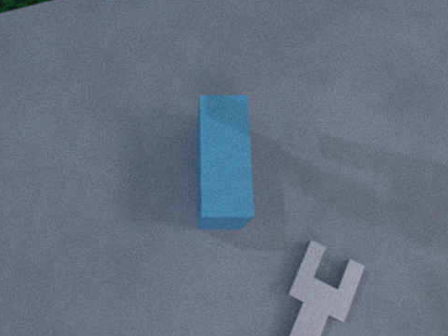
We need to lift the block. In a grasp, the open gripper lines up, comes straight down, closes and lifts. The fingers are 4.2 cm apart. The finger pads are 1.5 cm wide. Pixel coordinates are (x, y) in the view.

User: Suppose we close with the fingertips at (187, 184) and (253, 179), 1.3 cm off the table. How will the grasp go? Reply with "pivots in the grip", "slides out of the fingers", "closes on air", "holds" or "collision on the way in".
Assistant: holds
